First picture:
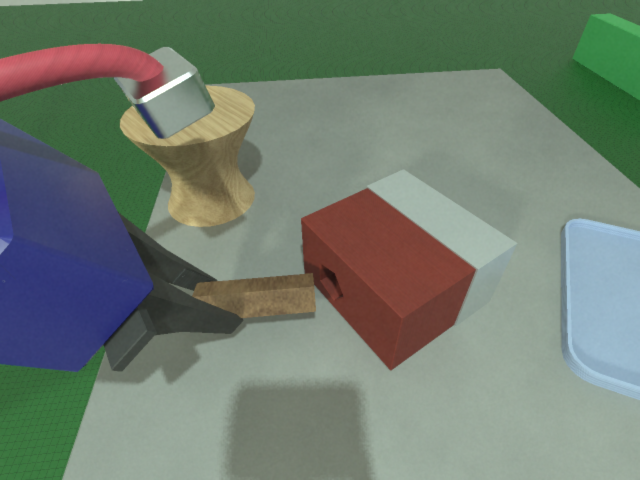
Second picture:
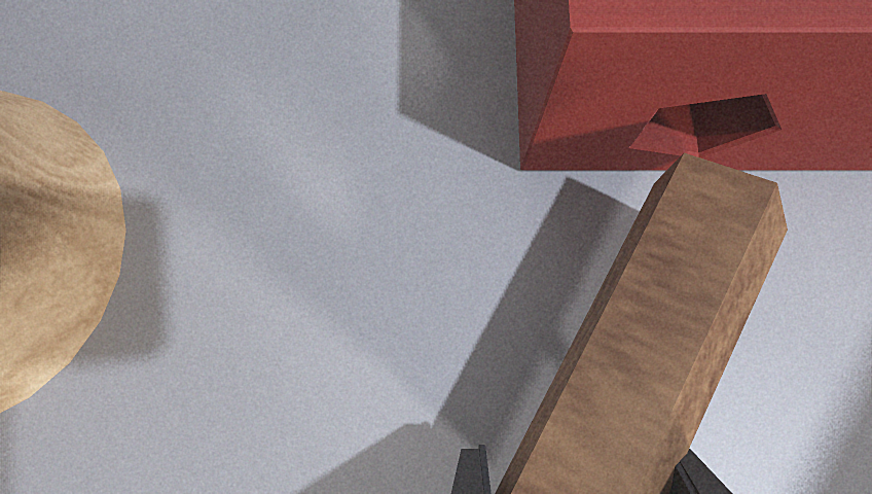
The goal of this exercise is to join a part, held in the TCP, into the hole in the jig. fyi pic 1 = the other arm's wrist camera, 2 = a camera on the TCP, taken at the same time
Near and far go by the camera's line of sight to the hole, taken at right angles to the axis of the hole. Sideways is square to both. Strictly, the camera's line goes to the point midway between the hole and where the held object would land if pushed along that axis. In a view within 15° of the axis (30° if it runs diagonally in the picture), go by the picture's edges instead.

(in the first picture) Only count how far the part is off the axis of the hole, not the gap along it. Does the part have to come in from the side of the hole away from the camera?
No
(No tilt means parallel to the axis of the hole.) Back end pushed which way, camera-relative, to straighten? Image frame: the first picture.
Toward the camera.
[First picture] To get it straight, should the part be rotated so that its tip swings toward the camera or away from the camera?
Away from the camera
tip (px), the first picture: (314, 294)
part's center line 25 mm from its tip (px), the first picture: (280, 297)
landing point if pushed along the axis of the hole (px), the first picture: (331, 284)
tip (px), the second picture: (720, 195)
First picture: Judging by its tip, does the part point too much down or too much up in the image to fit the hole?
down
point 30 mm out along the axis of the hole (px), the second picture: (720, 261)
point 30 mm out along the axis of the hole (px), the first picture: (296, 301)
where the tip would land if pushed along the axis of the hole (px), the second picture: (712, 129)
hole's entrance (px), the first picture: (330, 283)
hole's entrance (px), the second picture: (704, 129)
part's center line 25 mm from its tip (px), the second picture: (672, 295)
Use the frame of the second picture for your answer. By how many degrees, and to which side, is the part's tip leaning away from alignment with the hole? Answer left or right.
26.8 degrees, right
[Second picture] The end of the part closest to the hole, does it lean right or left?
It leans right.
